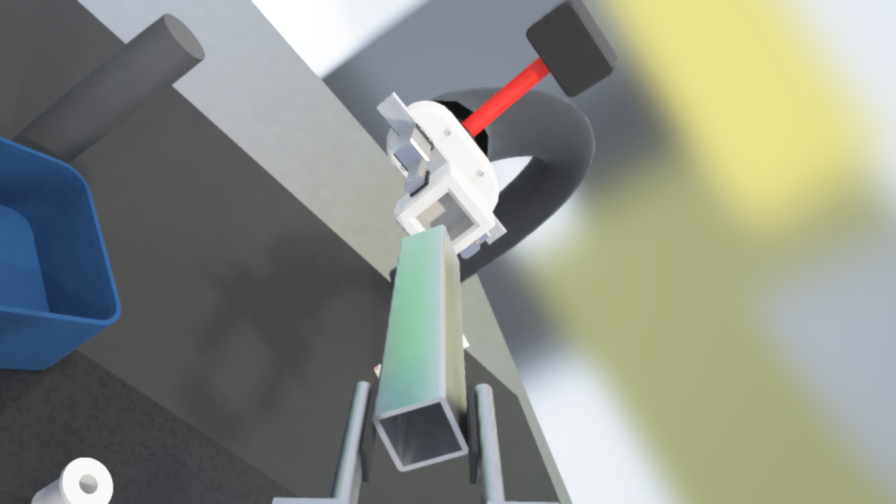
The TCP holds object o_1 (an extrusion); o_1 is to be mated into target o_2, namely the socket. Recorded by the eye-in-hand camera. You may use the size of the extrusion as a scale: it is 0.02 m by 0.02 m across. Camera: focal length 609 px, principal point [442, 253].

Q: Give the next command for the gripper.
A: Swing the extrusion's tail end 5° closer to the camera, pivoting on its tip. Twist it 19° counterclockwise, as seen from its tail end. Move the extrusion 6 mm right and 4 mm closer to the camera. Then push it straight in.
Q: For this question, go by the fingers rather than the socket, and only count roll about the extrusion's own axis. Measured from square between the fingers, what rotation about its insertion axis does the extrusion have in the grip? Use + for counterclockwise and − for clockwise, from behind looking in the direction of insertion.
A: 22°
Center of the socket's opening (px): [444, 222]
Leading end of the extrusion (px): [430, 251]
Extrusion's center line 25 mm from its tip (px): [429, 278]
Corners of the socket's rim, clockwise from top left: [414, 219], [447, 192], [474, 225], [441, 251]
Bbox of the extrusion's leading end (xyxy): [400, 223, 460, 278]
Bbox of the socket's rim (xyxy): [414, 192, 474, 251]
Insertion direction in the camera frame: [0.00, -0.34, 0.94]
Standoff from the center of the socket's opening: 29 mm
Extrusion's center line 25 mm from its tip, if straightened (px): [428, 273]
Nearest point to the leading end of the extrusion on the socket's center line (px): [444, 242]
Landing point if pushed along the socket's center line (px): [431, 230]
